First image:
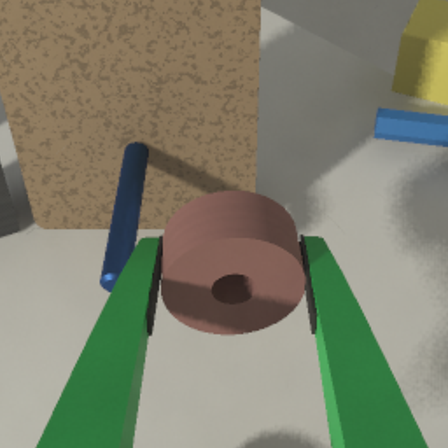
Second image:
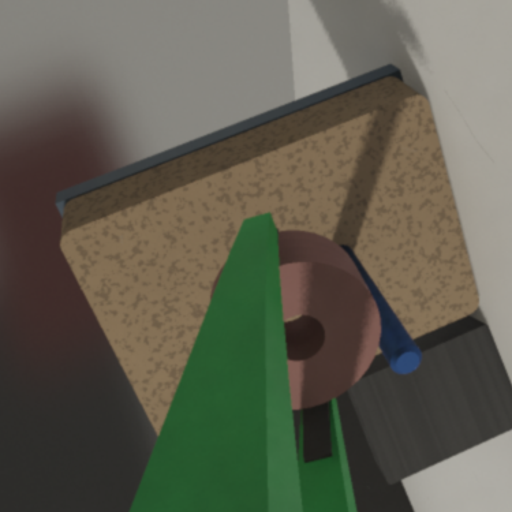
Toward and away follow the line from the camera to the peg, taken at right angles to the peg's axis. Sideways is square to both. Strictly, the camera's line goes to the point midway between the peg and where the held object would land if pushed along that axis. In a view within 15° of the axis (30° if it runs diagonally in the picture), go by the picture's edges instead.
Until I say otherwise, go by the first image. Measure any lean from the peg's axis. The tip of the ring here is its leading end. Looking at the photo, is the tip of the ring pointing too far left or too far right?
It's pointing too far left.

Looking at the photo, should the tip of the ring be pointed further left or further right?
It should be pointed further right.

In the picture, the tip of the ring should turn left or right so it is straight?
right

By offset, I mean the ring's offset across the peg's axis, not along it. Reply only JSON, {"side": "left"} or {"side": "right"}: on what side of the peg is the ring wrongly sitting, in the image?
{"side": "right"}

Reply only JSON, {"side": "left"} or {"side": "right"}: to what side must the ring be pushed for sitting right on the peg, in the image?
{"side": "left"}

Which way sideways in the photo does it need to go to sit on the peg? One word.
left

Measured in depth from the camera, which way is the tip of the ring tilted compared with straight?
Away from the camera

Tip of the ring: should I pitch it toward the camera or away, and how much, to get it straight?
Toward, 3°

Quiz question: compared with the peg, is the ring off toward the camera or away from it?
Toward it
